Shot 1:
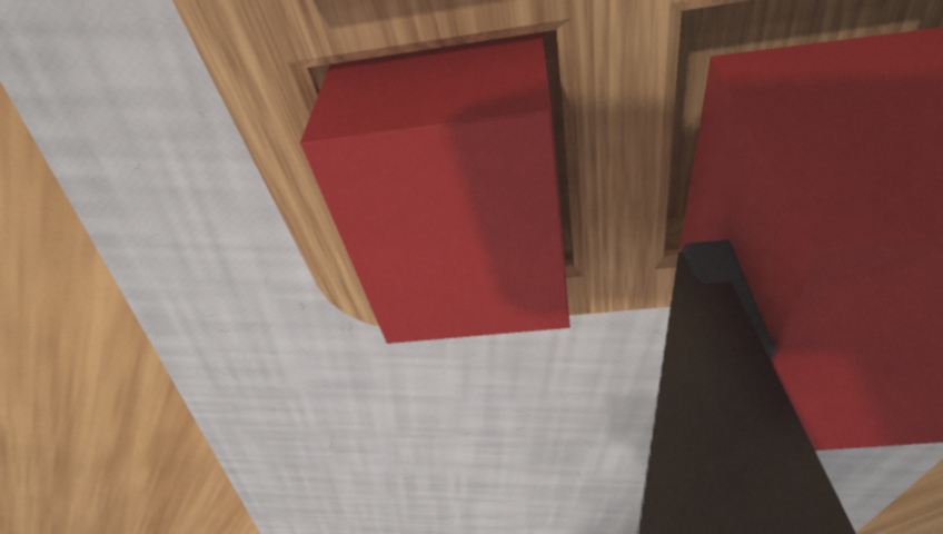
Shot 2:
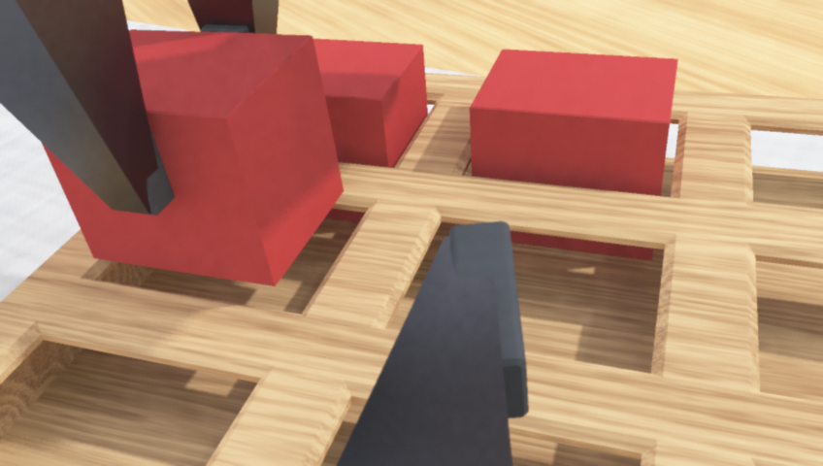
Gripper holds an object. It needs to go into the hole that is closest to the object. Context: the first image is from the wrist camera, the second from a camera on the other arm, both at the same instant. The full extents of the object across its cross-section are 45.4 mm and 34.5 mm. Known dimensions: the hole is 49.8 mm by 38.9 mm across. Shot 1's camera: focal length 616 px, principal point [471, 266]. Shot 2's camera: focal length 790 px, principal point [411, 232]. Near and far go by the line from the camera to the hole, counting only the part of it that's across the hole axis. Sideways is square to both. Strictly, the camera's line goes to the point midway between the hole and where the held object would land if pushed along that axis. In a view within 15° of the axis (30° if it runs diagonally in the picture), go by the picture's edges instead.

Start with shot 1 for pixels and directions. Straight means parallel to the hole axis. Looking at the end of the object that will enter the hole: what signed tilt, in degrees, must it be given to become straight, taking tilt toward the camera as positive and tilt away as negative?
-3°
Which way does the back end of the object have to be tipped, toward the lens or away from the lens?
Toward the lens
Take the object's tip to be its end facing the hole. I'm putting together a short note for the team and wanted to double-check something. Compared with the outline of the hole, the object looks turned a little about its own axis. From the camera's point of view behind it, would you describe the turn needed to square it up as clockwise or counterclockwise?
Counterclockwise
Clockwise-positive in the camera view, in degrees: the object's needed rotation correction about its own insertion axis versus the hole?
-2°
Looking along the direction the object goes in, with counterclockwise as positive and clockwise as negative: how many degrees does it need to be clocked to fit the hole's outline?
2°
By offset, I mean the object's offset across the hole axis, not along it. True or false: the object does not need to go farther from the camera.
True
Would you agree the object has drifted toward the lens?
No
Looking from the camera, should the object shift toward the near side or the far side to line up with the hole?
Near side
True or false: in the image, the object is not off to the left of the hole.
False
